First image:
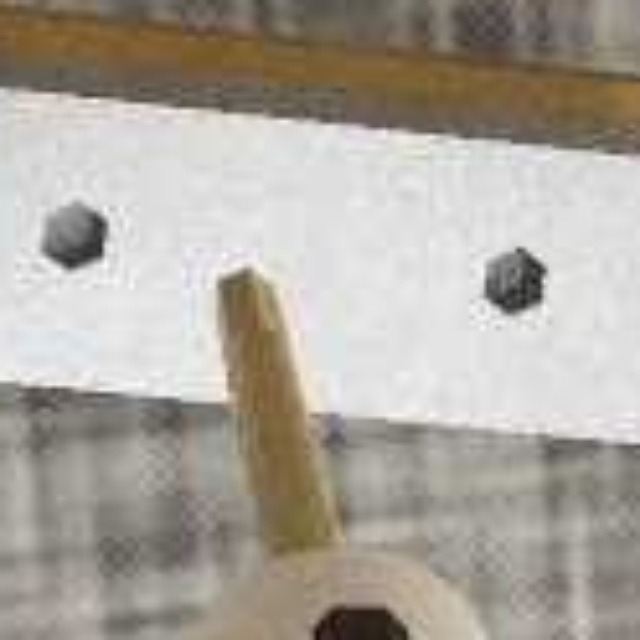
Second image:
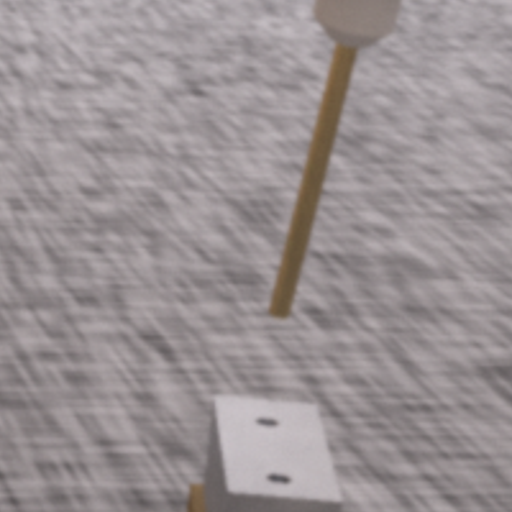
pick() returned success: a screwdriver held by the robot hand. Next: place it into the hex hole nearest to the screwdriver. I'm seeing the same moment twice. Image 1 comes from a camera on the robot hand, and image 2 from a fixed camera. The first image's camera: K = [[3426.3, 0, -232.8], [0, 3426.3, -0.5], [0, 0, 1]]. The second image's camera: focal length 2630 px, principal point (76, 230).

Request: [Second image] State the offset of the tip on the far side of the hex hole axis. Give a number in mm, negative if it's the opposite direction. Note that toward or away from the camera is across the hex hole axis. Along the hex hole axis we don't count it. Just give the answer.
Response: 3.5
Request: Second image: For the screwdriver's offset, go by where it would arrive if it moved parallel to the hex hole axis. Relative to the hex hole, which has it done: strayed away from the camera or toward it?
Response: away
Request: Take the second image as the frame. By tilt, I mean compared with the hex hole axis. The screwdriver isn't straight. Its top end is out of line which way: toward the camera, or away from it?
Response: toward
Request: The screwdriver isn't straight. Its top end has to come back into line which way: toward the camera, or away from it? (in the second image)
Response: away
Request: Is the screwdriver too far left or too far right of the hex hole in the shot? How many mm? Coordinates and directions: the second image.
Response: Left, 3.1 mm
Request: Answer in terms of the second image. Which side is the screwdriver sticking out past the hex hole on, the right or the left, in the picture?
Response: left
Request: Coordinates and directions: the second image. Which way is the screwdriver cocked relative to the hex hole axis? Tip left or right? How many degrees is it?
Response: left, 7°
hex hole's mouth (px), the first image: (75, 236)
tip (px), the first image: (243, 297)
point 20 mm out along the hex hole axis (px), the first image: (144, 316)
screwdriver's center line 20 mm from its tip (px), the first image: (275, 432)
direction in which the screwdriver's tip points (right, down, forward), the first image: [0.06, -0.23, 0.97]
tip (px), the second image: (278, 315)
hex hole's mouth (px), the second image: (279, 478)
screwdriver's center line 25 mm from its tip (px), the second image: (315, 168)
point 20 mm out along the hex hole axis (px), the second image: (293, 356)
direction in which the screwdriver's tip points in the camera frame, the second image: [-0.20, 0.90, 0.39]
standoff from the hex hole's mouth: 25.2 mm
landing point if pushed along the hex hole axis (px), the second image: (260, 468)
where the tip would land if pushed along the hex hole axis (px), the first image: (143, 199)
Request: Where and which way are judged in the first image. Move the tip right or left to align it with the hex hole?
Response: left
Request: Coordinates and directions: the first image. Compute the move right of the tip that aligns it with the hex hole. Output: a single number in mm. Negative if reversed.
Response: -4.1
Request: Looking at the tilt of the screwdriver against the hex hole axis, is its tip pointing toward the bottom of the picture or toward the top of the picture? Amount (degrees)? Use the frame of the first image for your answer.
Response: up, 5°
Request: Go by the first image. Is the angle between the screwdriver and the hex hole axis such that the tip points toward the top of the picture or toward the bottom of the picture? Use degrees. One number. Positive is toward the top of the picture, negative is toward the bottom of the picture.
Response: 5
